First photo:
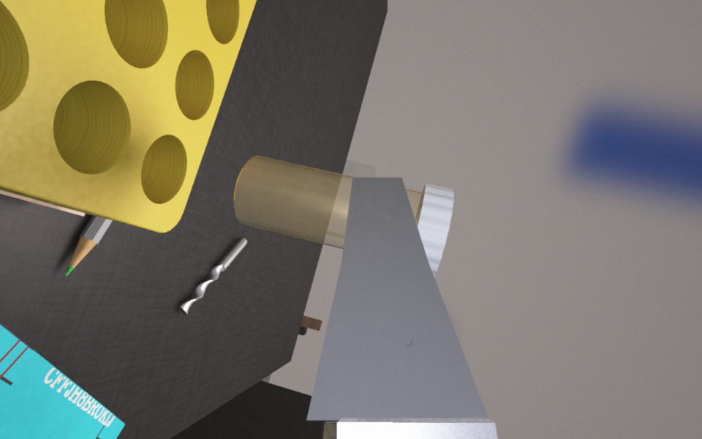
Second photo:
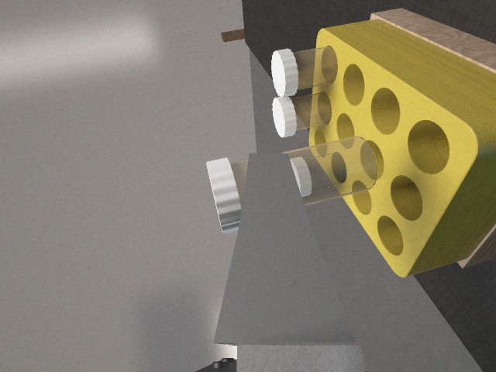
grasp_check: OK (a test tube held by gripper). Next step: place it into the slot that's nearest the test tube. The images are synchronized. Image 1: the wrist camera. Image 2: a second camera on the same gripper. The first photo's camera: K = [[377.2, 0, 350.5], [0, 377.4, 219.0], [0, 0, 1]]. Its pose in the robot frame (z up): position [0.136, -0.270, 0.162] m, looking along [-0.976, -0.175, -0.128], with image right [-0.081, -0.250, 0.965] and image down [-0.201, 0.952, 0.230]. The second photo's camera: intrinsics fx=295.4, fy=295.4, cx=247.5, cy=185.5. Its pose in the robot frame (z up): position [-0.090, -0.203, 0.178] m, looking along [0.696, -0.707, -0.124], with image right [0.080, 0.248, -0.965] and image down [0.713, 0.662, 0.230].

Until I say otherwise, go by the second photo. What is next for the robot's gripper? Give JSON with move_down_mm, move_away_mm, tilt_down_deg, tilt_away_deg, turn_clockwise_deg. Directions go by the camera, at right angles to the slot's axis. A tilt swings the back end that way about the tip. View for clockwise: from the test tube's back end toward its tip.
{"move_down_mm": 0.0, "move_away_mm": 0.0, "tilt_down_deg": 0, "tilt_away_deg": 0, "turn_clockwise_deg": 0}
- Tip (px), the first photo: (248, 189)
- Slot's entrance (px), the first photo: (166, 169)
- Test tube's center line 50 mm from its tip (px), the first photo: (380, 220)
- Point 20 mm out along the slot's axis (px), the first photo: (214, 181)
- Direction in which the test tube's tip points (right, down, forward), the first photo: [-0.97, -0.23, 0.12]
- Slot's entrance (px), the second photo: (426, 147)
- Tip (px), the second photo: (362, 162)
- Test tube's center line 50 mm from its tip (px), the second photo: (261, 186)
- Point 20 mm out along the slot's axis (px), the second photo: (389, 156)
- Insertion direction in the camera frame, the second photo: [0.97, -0.23, 0.12]
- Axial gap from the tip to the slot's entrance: 34.1 mm
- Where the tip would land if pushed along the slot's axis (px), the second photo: (426, 147)
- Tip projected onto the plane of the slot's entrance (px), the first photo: (166, 169)
